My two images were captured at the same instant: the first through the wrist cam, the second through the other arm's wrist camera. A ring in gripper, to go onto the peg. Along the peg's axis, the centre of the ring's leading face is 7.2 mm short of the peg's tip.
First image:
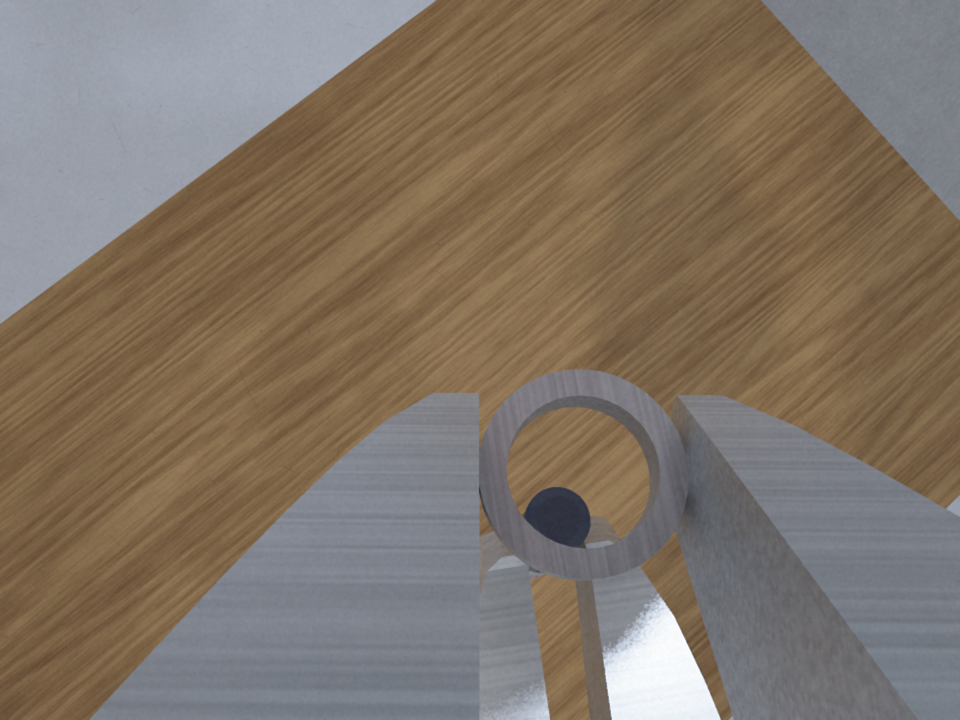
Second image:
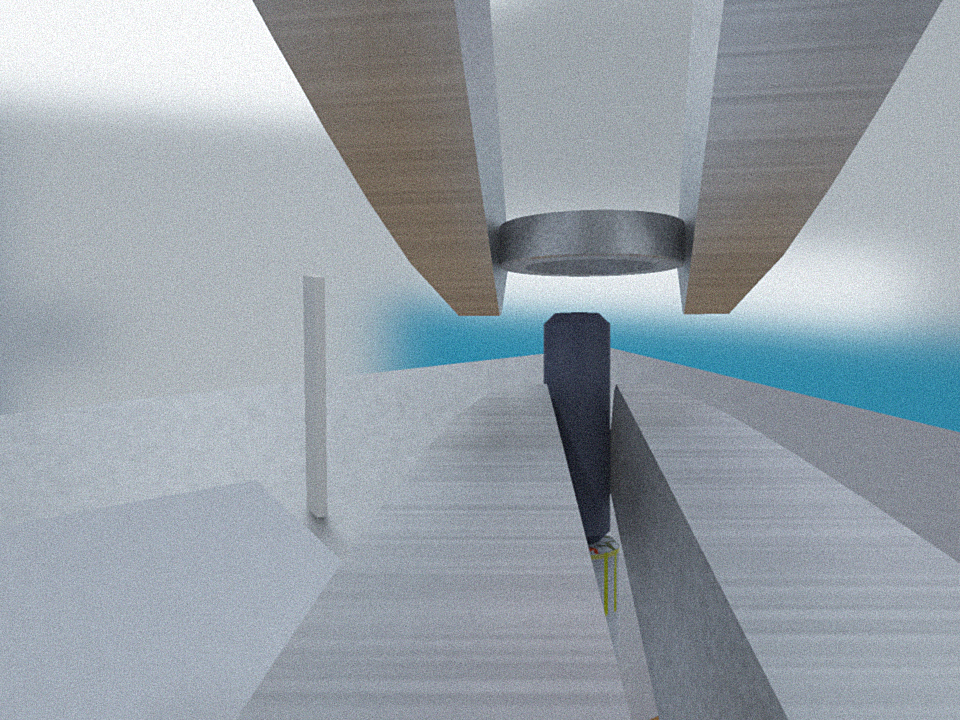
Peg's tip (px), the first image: (558,518)
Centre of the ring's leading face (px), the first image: (577,477)
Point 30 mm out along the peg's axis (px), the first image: (588,487)
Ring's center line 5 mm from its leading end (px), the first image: (582,471)
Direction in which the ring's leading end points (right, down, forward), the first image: [-0.01, 0.31, 0.95]
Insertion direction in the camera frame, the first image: [-0.01, 0.31, 0.95]
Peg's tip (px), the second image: (576,313)
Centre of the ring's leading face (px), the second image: (590,267)
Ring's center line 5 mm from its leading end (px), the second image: (590,234)
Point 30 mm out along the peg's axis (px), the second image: (576,107)
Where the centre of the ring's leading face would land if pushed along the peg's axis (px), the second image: (590,315)
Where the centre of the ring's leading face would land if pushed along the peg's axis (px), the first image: (570,485)

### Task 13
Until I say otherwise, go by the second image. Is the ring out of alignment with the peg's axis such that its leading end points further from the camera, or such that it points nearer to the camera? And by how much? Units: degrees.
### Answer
0°

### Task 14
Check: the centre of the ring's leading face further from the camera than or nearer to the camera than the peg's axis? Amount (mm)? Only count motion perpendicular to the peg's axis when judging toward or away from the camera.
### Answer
4.8 mm further

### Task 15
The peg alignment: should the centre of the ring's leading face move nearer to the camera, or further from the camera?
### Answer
Nearer

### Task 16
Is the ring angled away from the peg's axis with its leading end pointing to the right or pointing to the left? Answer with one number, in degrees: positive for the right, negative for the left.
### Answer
0

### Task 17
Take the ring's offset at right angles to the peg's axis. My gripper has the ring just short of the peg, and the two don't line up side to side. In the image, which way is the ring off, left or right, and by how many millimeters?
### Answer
Right, 2.0 mm
